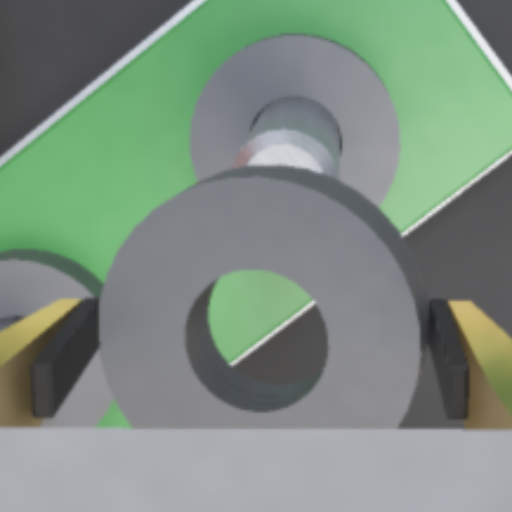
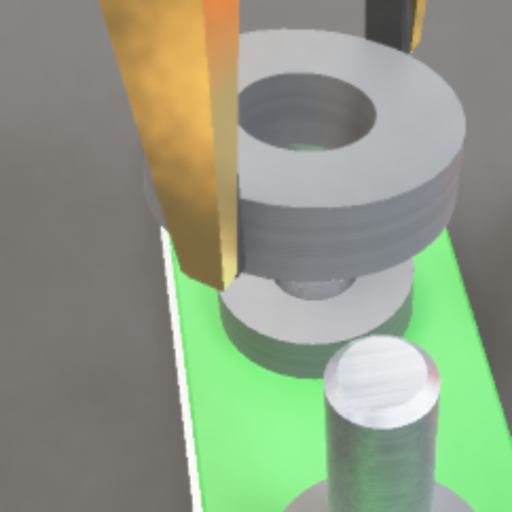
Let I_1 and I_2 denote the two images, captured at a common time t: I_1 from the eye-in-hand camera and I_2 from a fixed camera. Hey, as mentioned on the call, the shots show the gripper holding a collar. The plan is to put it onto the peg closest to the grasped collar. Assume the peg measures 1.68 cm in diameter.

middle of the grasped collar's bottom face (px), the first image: (275, 318)
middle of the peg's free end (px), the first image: (283, 187)
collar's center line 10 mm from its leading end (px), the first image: (258, 339)
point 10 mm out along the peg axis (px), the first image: (280, 198)
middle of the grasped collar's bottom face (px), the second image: (300, 183)
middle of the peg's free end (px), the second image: (382, 371)
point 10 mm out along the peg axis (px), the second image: (382, 326)
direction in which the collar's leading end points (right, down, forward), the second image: [-0.07, 0.79, 0.60]
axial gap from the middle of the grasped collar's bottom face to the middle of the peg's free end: 32 mm
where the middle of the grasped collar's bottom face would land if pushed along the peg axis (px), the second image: (307, 342)
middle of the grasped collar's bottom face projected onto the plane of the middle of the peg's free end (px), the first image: (285, 265)
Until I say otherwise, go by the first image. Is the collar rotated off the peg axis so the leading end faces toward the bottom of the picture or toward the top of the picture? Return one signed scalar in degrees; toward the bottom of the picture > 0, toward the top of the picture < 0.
-0.1
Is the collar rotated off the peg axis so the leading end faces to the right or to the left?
right
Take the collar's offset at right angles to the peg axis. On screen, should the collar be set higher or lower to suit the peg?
higher
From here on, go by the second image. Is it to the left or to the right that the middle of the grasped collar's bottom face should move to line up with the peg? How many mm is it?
right, 11 mm
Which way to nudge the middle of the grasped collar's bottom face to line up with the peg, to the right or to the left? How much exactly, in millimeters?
right, 11 mm
